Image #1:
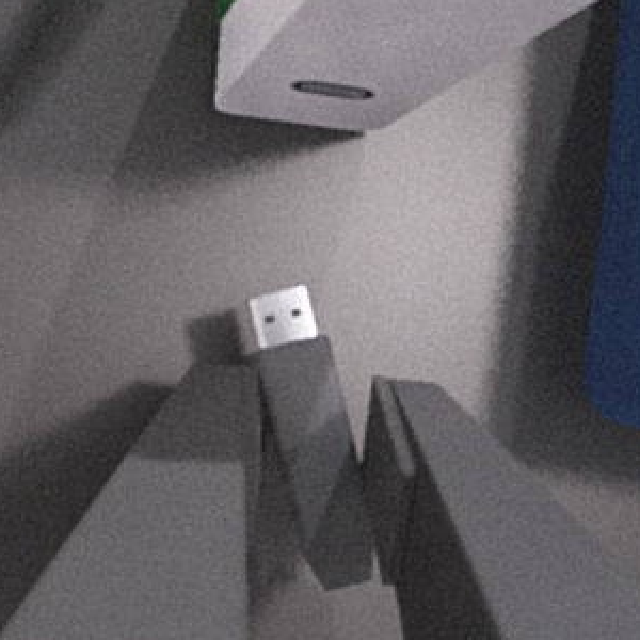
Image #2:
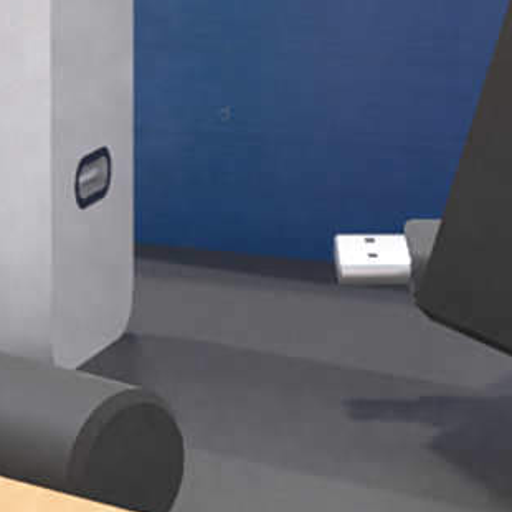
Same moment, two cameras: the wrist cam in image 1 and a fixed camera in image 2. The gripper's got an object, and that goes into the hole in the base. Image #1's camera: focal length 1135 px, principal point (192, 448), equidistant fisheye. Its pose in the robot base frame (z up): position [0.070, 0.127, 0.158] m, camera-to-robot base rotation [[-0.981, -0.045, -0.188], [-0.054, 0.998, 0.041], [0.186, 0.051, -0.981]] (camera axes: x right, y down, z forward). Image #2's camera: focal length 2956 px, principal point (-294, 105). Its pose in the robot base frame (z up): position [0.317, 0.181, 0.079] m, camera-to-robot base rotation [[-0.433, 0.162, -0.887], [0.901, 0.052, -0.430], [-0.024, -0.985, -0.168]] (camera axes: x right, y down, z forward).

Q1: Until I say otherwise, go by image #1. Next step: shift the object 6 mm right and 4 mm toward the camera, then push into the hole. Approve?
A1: No. Swing the object's back end 18.3° left and 4.1° toward the camera, pivoting on its leading end. Twist it 11.5° clockwise, as seen from its back end. Then make that move, and slide it straight in.

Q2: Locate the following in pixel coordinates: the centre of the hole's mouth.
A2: (332, 89)

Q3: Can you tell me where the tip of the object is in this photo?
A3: (276, 292)

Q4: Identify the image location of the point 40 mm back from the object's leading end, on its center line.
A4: (347, 581)

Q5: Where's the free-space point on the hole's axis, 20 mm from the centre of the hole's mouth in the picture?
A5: (323, 238)

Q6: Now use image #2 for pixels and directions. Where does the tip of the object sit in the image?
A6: (336, 260)

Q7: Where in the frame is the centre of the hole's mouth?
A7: (93, 177)

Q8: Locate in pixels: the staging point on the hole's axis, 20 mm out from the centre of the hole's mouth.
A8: (281, 190)

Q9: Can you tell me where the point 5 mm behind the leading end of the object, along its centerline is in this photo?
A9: (388, 259)

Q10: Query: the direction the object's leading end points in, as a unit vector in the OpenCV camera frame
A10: [-0.99, 0.02, 0.15]

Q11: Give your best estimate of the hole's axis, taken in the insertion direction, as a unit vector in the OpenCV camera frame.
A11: [-0.89, -0.06, 0.45]

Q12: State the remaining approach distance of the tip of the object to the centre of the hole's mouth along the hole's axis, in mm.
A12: 27 mm

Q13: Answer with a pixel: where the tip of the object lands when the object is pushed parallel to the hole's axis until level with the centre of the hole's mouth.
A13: (79, 239)

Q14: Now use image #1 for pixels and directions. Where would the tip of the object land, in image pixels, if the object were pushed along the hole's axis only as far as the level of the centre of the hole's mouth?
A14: (289, 95)
